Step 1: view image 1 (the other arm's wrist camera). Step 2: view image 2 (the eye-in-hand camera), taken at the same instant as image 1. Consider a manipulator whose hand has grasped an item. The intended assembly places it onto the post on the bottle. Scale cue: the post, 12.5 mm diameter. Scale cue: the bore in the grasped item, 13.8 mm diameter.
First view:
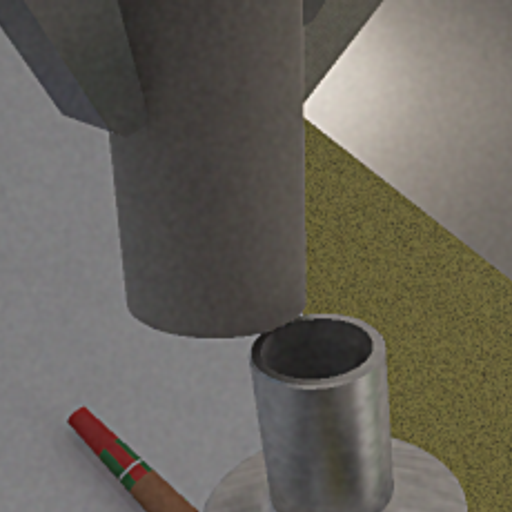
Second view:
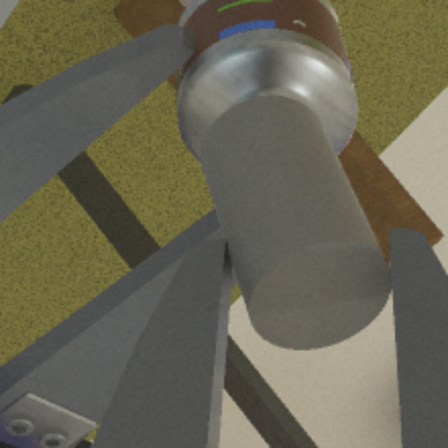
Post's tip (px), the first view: (317, 347)
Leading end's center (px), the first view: (217, 303)
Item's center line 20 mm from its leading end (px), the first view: (204, 78)
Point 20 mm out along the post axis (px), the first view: (294, 130)
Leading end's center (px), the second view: (263, 148)
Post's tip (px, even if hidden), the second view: (280, 203)
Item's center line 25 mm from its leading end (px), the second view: (313, 277)
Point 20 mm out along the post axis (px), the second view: (294, 309)
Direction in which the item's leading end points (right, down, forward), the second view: [-0.31, -0.65, 0.69]
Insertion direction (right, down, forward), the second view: [-0.16, -0.70, 0.70]
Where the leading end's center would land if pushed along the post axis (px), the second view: (262, 141)
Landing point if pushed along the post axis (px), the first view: (220, 317)
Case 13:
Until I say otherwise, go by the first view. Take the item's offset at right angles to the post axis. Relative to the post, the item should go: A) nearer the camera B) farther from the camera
A
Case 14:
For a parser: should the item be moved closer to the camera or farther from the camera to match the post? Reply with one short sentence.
It should be moved closer to the camera.
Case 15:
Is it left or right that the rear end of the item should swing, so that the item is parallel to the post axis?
Left
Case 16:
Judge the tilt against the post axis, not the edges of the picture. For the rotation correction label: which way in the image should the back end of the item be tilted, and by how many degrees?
Left, 6°
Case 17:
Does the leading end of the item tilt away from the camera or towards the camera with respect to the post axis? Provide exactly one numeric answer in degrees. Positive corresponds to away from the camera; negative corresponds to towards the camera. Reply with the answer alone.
-7
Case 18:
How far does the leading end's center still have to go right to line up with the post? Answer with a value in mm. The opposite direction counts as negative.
8.5
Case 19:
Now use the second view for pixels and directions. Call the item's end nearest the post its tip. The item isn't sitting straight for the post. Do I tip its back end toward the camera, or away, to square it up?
Away
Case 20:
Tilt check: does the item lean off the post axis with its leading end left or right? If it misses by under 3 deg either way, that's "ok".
Left
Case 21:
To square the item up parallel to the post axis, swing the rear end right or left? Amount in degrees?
Left, 9 deg
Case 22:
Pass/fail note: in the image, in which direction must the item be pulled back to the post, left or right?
Right
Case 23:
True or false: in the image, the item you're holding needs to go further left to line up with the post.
False
